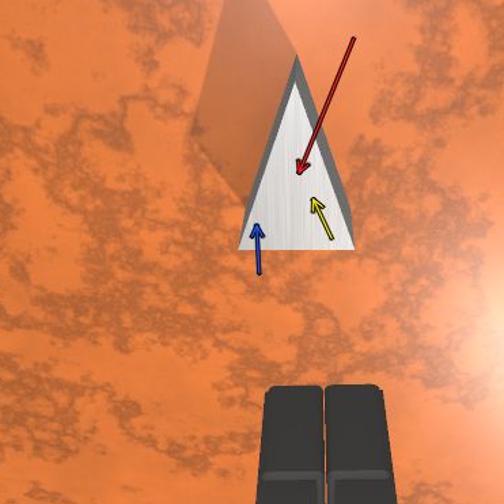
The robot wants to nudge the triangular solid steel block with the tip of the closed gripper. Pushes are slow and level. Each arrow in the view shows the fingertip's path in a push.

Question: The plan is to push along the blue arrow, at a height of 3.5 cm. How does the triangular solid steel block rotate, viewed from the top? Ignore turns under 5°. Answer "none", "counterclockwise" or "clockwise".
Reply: clockwise
